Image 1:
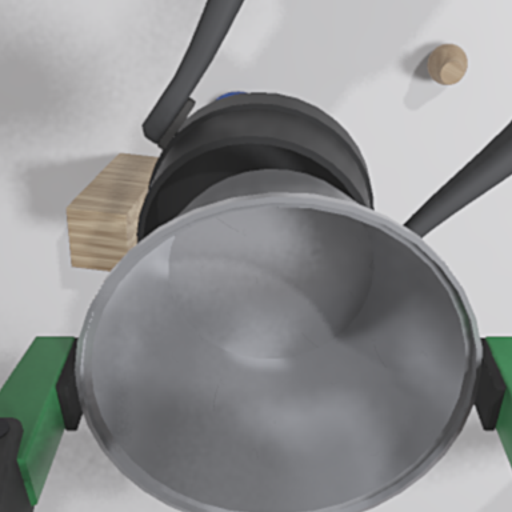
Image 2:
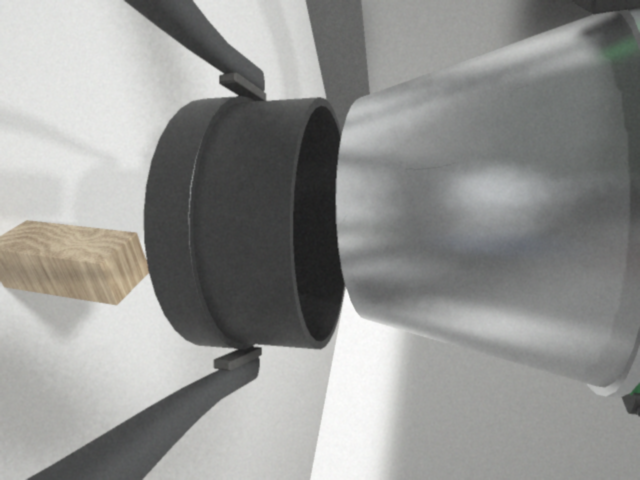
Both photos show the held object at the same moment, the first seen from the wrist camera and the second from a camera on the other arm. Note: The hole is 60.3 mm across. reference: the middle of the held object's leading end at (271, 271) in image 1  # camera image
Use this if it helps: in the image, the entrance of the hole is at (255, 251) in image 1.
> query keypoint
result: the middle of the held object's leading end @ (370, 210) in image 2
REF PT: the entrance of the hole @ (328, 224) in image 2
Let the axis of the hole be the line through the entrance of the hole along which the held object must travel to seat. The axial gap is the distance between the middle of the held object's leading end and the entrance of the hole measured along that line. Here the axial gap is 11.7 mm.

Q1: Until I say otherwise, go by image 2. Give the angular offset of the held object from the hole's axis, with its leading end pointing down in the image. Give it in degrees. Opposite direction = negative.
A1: 1

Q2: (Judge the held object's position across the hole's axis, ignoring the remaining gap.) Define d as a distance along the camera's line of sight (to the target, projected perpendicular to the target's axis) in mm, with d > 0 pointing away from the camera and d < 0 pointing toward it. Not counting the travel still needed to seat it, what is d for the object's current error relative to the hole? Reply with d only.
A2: -3.4

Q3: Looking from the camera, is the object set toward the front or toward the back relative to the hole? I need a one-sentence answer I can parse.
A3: It is set toward the front.
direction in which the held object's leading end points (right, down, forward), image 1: [-0.04, -0.49, 0.87]
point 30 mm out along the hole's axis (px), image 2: (446, 225)
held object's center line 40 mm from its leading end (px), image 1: (278, 361)

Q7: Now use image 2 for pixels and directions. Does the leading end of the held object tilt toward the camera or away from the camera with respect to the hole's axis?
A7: away
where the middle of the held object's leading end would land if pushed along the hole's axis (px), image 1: (273, 249)
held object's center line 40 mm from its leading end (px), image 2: (551, 205)
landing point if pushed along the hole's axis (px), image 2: (325, 210)

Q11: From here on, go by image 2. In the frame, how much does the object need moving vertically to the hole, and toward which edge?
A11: 3.8 mm, toward the bottom edge

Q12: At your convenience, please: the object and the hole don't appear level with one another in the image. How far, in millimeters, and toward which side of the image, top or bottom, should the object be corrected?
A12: Toward the bottom, 3.8 mm
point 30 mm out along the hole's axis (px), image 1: (245, 315)

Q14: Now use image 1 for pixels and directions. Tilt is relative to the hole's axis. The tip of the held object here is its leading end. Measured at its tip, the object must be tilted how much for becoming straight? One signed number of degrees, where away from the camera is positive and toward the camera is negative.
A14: -5°

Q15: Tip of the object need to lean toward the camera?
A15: Yes
